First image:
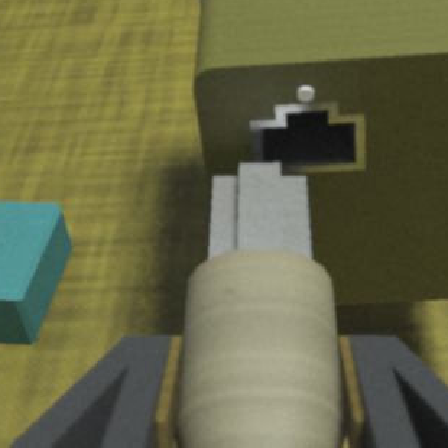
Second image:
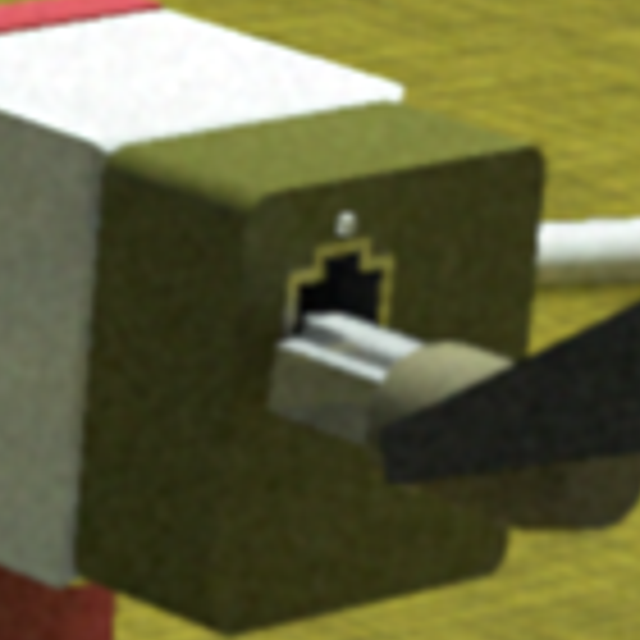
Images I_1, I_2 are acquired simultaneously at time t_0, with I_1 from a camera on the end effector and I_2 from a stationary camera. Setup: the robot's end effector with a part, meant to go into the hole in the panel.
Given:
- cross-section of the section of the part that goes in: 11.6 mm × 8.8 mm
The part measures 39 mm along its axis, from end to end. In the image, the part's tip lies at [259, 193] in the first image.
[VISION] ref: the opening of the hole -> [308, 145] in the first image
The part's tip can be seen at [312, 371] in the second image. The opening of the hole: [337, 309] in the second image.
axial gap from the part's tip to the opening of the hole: 3.7 mm
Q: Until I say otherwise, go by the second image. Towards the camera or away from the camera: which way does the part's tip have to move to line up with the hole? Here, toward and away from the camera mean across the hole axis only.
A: away
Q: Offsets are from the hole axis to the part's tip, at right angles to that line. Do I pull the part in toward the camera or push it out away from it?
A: Push it out away from the camera, 4.6 mm.
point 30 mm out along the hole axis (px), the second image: [560, 388]
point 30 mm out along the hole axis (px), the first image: [323, 345]
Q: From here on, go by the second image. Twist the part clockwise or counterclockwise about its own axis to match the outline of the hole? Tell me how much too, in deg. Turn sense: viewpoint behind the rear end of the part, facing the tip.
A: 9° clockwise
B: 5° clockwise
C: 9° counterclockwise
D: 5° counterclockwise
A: D
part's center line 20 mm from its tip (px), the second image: [460, 425]
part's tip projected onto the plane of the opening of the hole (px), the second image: [285, 361]
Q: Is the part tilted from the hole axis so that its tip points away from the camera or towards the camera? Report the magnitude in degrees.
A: 0°
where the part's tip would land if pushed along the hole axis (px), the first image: [259, 173]
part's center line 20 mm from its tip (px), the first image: [260, 324]
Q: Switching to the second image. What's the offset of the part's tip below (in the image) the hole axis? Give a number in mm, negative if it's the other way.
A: 6.4
